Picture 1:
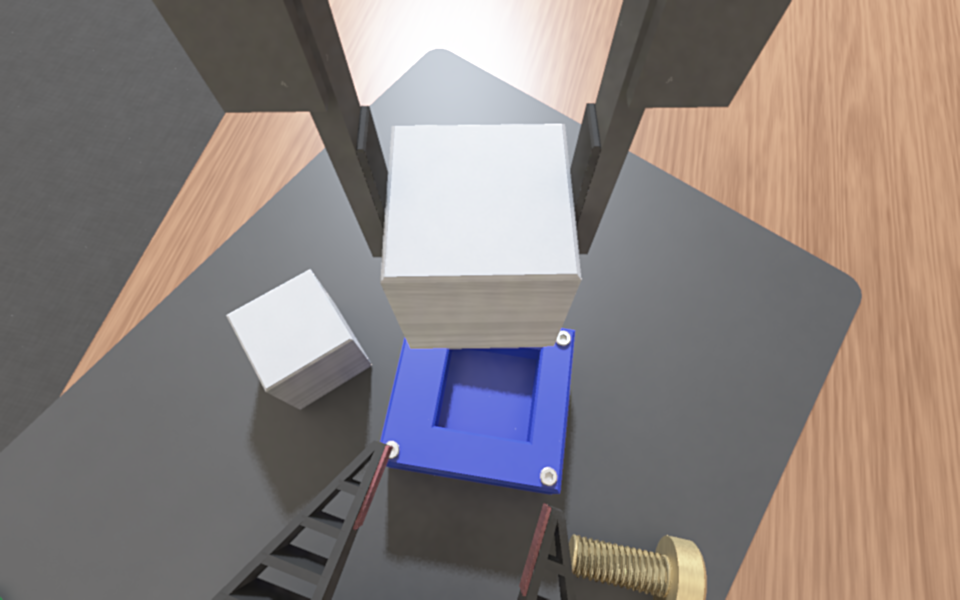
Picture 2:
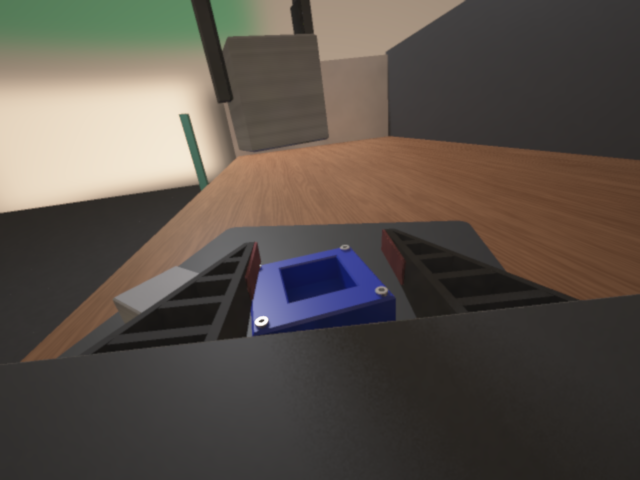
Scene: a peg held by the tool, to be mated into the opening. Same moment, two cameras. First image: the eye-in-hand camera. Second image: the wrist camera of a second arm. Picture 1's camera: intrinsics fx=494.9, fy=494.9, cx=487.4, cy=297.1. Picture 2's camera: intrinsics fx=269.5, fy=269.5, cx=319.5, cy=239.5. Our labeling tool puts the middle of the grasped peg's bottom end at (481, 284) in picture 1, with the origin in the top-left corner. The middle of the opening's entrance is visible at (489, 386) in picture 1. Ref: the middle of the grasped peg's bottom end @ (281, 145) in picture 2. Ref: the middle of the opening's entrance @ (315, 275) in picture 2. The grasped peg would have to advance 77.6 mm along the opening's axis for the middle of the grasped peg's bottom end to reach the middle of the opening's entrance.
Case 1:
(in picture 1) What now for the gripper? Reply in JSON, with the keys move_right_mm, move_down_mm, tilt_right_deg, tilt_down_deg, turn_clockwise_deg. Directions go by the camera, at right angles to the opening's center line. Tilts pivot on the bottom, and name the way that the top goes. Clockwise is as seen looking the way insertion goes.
{"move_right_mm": 4.7, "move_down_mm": 13.3, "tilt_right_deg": 1, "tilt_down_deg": 1, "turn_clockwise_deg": 10}
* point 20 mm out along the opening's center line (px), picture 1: (490, 375)
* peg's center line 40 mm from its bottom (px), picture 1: (479, 206)
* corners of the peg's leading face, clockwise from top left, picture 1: (419, 229), (541, 228), (549, 344), (414, 346)
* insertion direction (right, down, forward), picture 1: [-0.03, 0.38, 0.93]
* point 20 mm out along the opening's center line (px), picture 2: (311, 247)
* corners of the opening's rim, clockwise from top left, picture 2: (280, 268), (336, 255), (357, 285), (288, 302)
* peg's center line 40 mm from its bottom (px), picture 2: (264, 58)
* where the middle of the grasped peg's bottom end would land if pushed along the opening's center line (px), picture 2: (301, 269)
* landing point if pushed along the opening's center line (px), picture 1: (478, 355)
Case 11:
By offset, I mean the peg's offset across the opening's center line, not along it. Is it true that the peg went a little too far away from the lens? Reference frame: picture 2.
Yes
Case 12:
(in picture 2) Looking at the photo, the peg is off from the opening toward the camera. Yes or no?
No
